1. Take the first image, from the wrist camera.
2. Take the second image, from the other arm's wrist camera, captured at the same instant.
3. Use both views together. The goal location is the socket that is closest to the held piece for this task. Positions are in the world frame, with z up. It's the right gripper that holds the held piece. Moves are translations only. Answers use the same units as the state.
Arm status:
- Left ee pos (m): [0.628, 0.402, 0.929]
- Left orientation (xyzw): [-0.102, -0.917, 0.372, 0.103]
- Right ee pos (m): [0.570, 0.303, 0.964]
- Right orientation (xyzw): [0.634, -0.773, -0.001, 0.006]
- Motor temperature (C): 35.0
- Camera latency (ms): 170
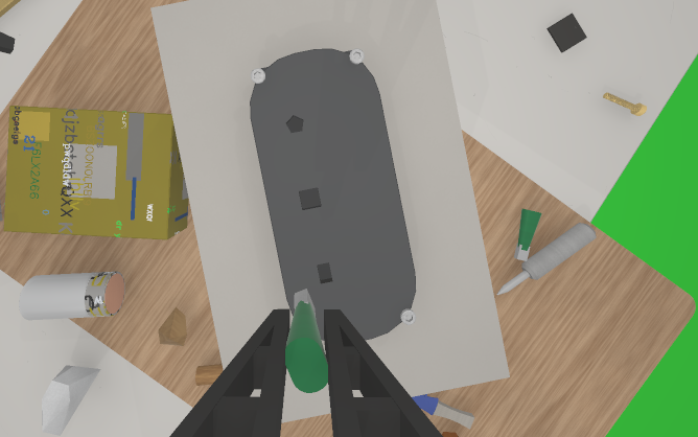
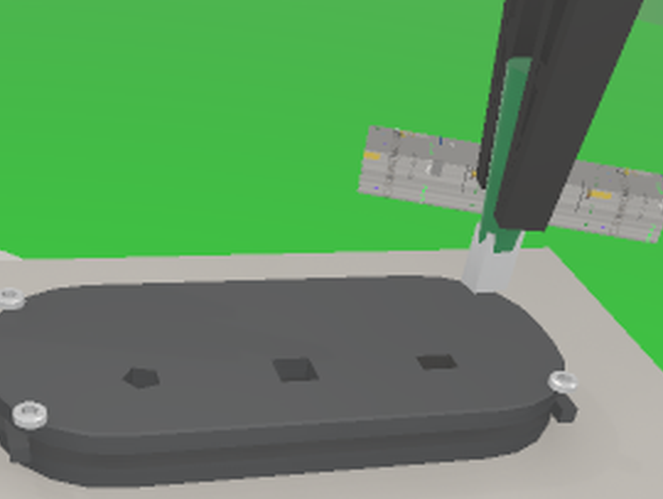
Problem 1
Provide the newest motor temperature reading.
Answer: 35.0 C
